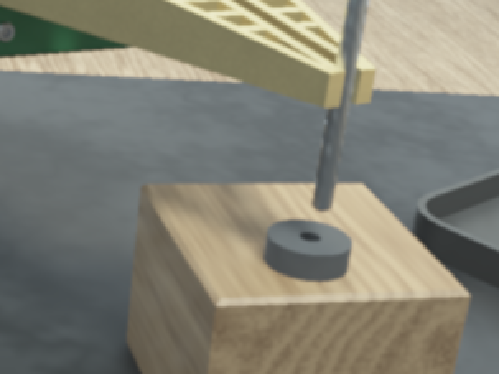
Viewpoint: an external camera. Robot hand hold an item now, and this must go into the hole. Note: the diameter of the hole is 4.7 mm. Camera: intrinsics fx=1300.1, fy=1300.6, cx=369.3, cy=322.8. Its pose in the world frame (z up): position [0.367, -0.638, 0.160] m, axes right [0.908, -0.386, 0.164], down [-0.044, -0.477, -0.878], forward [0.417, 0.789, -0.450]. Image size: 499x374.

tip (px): (321, 208)
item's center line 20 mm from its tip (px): (336, 119)
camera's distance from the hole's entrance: 27.8 cm
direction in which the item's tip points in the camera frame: [-0.18, 0.86, 0.48]
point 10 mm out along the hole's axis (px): (316, 193)
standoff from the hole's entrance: 6.8 mm
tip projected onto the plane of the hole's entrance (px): (316, 237)
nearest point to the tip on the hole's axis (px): (314, 207)
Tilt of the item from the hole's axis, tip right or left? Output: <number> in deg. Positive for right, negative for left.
-0.8
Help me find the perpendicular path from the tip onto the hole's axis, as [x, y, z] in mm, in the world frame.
[-1.3, 0.5, 0.0]
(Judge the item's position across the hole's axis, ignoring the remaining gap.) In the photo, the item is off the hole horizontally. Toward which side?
The right side
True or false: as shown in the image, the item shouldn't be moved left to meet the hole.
False
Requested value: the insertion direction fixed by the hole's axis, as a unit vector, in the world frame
[0.00, 0.00, -1.00]
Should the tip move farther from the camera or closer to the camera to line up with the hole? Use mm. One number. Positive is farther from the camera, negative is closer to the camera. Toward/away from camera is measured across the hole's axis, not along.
-0.1
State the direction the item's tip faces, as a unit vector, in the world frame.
[0.00, 0.03, -1.00]
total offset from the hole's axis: 1.4 mm
